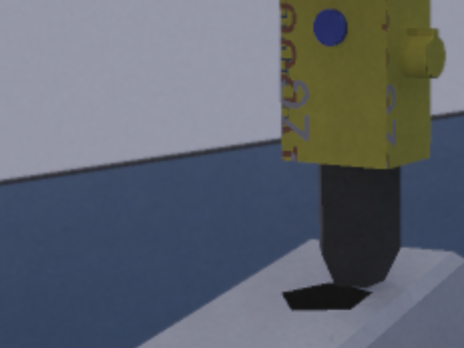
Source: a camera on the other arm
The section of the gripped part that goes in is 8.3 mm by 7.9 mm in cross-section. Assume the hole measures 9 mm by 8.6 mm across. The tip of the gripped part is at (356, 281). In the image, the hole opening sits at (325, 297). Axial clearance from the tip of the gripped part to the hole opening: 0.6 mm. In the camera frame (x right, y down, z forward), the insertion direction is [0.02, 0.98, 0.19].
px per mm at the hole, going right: 10.4
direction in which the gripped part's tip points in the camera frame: [0.00, 0.99, 0.12]
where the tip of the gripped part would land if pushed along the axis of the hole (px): (356, 287)
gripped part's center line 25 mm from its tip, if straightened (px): (349, 27)
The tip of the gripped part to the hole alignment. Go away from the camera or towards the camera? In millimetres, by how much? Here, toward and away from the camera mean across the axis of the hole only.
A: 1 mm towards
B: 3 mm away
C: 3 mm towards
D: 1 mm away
C
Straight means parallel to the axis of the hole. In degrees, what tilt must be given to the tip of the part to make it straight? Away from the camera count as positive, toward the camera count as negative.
+4°
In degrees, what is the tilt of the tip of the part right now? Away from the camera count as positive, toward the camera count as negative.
-4°
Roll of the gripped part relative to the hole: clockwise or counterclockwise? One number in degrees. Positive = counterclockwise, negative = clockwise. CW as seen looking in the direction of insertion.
-8
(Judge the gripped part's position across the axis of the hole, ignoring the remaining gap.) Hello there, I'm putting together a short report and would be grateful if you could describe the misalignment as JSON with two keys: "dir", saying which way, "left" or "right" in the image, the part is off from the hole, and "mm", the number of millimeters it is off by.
{"dir": "right", "mm": 3}
